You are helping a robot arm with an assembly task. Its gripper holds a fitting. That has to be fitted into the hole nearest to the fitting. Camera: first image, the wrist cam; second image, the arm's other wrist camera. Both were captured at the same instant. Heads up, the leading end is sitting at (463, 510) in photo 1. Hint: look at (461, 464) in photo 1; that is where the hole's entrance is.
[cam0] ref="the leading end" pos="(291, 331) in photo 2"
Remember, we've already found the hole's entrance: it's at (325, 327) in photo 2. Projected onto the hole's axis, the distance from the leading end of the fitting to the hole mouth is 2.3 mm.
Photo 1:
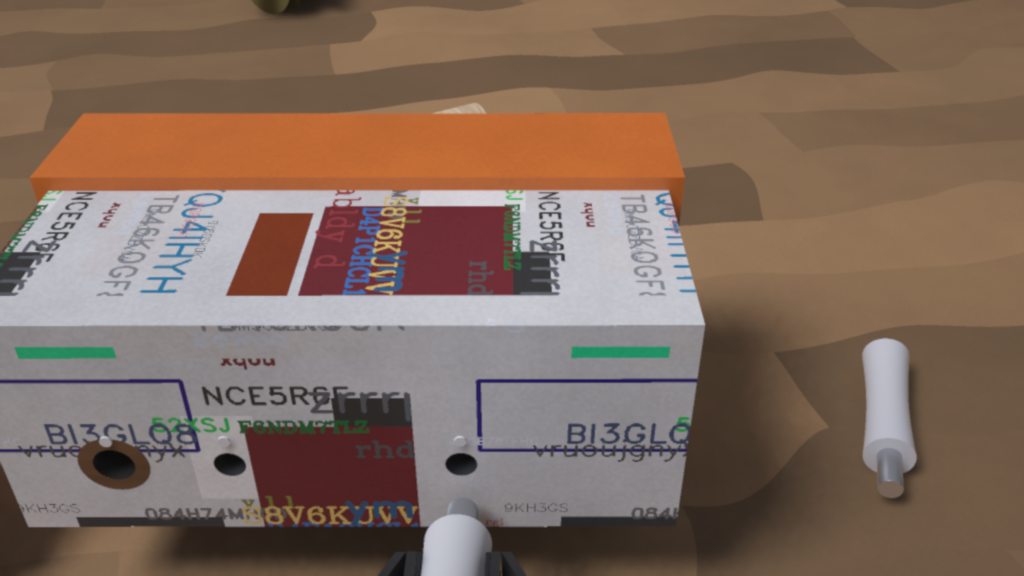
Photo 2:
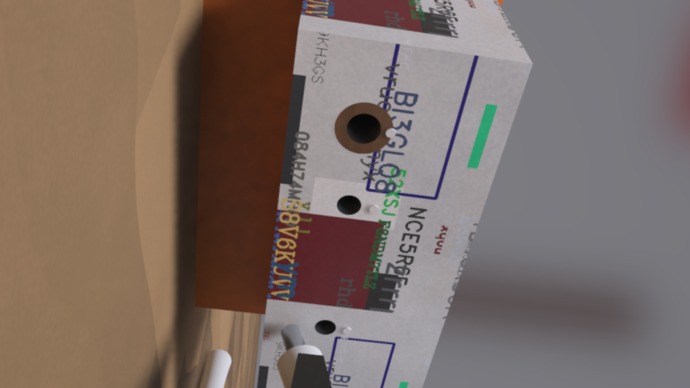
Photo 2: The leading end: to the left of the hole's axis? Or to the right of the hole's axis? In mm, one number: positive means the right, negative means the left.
-8.5

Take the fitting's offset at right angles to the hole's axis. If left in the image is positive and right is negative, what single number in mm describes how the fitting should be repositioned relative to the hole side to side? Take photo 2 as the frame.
-8.5 mm

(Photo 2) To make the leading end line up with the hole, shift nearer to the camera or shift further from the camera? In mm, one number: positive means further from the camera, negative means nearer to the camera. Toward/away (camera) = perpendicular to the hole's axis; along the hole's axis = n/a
0.4

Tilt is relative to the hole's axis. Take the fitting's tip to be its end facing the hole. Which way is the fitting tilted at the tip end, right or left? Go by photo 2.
Left

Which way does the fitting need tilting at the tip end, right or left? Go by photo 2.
Right
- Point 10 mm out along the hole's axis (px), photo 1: (458, 510)
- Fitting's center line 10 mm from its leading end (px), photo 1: (458, 544)
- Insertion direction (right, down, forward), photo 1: [0.00, -0.58, 0.82]
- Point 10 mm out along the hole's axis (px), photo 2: (324, 358)
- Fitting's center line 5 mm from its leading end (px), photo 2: (295, 346)
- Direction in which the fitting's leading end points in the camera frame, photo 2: [-0.27, -0.56, 0.78]
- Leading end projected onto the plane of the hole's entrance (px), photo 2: (291, 324)
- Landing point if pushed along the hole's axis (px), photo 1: (463, 499)

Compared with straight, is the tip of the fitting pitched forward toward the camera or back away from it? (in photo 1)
The tip is pitched back away from the camera.

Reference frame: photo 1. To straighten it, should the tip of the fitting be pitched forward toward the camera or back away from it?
The tip should be pitched forward toward the camera.
